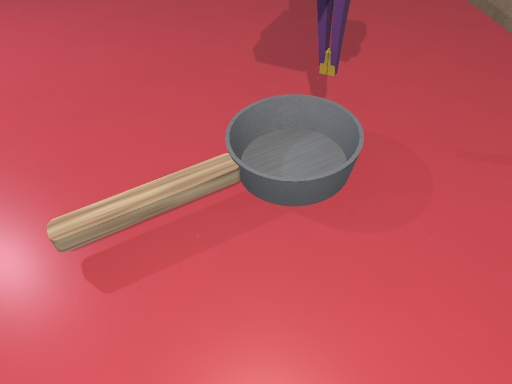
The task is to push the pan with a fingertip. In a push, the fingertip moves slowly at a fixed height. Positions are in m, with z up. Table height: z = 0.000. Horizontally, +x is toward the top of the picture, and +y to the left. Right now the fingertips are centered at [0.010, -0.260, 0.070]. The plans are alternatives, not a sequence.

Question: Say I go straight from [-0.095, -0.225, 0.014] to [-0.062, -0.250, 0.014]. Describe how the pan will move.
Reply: It slides, and turns counterclockwise by about 25° (seen from above).

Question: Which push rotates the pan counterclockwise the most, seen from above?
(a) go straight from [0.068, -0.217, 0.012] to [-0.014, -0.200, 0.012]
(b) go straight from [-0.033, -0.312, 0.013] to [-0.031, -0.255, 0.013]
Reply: (a)

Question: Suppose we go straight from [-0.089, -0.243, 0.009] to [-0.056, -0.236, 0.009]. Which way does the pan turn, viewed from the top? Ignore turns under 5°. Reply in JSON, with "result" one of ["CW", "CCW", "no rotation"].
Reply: {"result": "CCW"}

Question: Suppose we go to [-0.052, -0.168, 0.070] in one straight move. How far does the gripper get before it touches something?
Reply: All the way

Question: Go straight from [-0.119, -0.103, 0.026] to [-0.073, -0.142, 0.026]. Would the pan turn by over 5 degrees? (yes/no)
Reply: yes

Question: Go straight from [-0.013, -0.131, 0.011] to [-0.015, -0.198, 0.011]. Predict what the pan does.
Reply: It slides, and turns clockwise by about 15° (seen from above).
